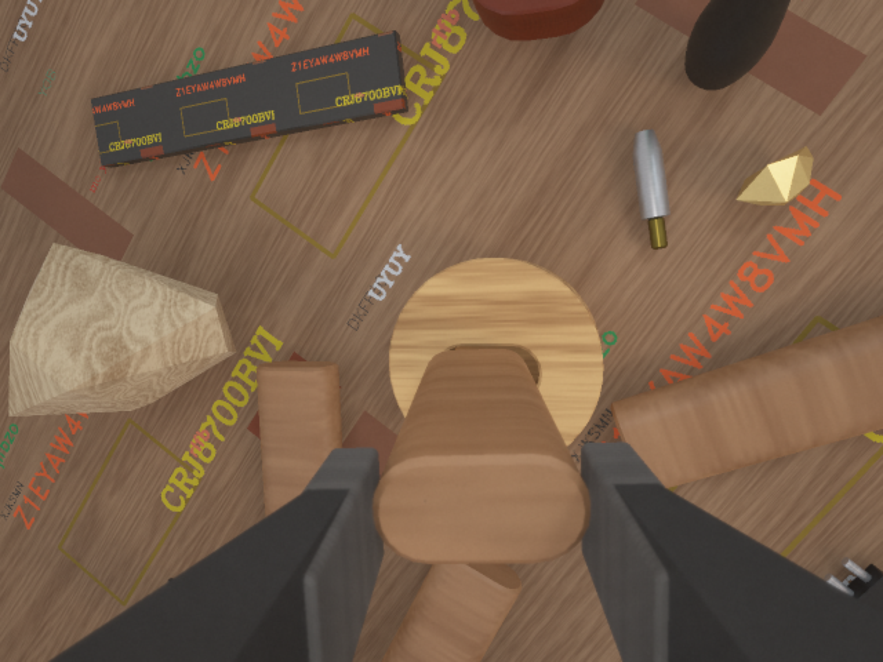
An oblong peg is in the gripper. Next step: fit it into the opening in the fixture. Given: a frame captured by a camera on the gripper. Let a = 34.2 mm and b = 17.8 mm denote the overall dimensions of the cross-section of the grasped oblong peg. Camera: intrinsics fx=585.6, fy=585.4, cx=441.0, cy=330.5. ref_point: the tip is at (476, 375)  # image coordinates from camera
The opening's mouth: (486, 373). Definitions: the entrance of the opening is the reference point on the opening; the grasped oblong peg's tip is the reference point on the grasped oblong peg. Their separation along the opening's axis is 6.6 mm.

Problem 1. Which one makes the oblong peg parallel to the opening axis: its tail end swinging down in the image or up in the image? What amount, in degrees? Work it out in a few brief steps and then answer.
Tip at (476, 375)
50 mm back along its center line: (477, 416)
If it were straight, that would be at (440, 412)
The difference has a component of 2.3 px down in the image
At about 3.94 px/mm, that's 2.3 / 3.94 = 0.6 mm
Its tail end leans asin(0.6 / 50) = 1° that way, so its tip points up in the image
Answer: up, 1°

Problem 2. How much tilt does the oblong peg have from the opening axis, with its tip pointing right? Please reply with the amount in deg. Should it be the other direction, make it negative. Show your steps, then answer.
Tip at (476, 375)
50 mm back along its center line: (477, 416)
If it were straight, that would be at (440, 412)
The difference has a component of 36.5 px right
At about 3.95 px/mm, that's 36.5 / 3.95 = 9.2 mm
Its tail end leans asin(9.2 / 50) = 11° that way, so its tip points left
Answer: -11

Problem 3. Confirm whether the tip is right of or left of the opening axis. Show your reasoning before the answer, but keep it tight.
Tip at (476, 375), opening at (486, 373)
Gap along the axis ≈ 6.6 mm
Pushed straight in, it lands at (479, 371)
Its miss has a component of 7.1 px left
Scale that way ≈ 2.89 px/mm
Offset = 7.1 / 2.89 = 2.5 mm
Answer: left

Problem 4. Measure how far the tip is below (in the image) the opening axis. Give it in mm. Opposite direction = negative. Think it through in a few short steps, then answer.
Tip at (476, 375), opening at (486, 373)
Gap along the axis ≈ 6.6 mm
Pushed straight in, it lands at (479, 371)
Its miss has a component of 1.8 px up in the image
Scale that way ≈ 2.88 px/mm
Offset = 1.8 / 2.88 = 0.6 mm
Answer: -0.6

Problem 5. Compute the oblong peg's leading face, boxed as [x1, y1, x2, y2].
[429, 351, 523, 398]

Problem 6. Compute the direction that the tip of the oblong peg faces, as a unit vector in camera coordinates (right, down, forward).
[0.05, -0.13, 0.99]

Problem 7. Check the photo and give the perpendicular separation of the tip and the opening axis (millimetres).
2.5 mm
